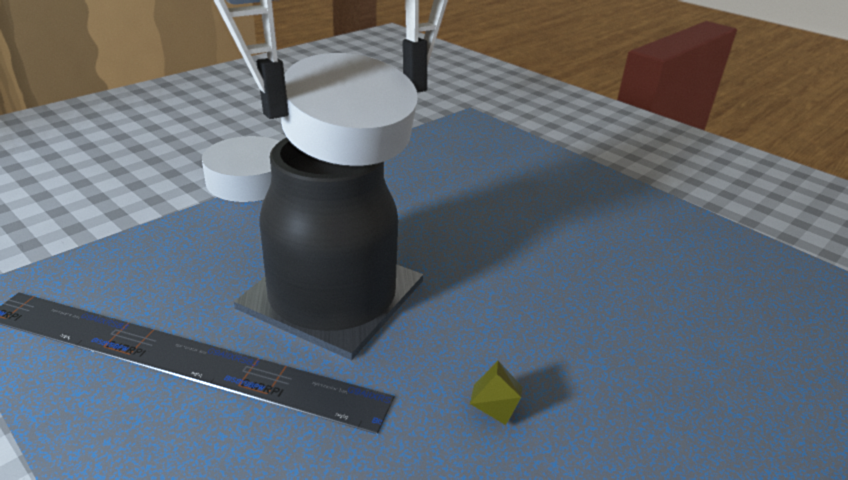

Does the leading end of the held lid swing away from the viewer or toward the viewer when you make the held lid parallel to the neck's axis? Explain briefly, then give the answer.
Leading end at (347,125)
10 mm back along its center line: (349,105)
If it were straight, that would be at (346,103)
The difference has a component of 1.8 px toward the viewer
At about 0.95 px/mm, that's 1.8 / 0.95 = 1.9 mm
Its back end leans asin(1.9 / 10) = 11° that way, so its leading end points away from the viewer
So: Toward

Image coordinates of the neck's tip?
(327,151)

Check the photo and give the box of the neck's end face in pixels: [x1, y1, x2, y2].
[271, 128, 381, 178]

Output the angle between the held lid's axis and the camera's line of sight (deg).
55°

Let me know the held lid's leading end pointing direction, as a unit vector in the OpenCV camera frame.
[-0.17, 0.70, 0.70]

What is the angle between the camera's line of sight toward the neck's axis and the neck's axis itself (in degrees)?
63°

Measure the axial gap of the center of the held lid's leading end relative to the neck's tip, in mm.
13.4 mm

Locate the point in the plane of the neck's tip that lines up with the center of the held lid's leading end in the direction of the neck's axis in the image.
(347,153)

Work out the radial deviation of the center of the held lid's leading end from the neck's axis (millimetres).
8.9 mm
